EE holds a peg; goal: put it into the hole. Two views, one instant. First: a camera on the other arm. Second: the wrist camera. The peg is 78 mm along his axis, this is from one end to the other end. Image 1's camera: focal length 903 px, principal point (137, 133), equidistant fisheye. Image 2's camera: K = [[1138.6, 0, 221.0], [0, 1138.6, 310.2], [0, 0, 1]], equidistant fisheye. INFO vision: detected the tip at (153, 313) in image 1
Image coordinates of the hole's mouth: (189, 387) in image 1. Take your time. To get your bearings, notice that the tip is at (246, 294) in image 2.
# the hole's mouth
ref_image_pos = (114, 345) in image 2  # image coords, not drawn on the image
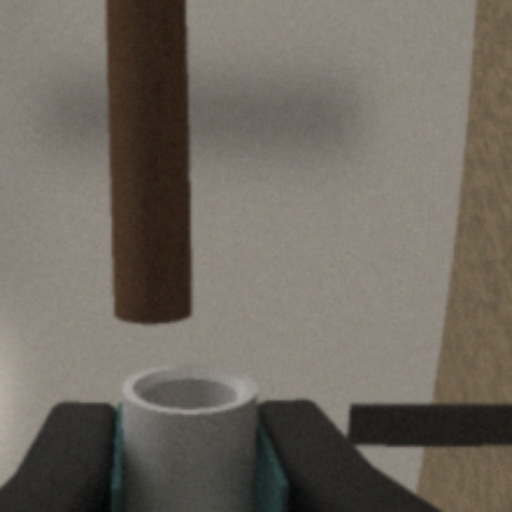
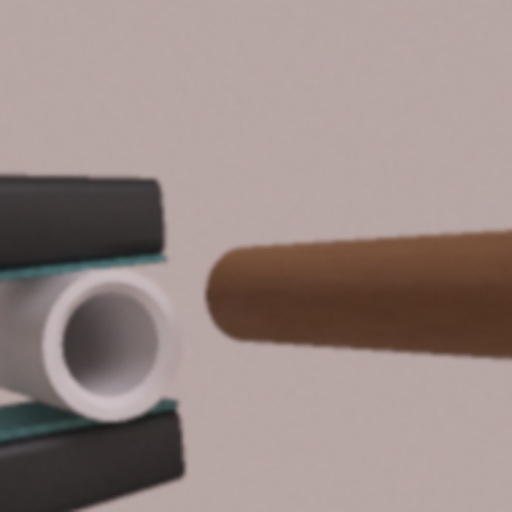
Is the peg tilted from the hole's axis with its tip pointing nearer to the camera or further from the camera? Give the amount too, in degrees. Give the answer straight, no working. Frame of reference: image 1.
2 deg nearer
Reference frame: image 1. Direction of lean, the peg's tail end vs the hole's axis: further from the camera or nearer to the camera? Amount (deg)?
2 deg further
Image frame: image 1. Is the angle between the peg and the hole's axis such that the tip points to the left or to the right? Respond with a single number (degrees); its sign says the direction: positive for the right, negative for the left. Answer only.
1
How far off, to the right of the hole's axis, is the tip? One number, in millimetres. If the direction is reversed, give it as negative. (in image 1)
-5
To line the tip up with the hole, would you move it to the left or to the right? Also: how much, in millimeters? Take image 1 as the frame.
5 mm right
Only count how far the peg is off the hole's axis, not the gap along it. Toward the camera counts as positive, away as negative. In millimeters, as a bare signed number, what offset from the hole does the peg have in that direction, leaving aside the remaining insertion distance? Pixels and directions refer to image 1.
-14
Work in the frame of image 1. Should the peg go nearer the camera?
Yes
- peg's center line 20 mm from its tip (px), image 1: (149, 166)
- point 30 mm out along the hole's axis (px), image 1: (189, 141)
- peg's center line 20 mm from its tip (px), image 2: (356, 294)
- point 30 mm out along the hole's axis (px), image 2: (252, 364)
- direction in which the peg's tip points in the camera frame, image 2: [-0.50, -0.01, 0.86]
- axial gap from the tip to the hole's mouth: 5 mm
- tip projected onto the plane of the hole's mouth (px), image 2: (223, 293)
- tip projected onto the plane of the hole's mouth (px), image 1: (153, 350)
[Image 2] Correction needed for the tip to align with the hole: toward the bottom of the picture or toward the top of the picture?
down
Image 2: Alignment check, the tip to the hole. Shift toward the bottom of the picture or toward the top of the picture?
down
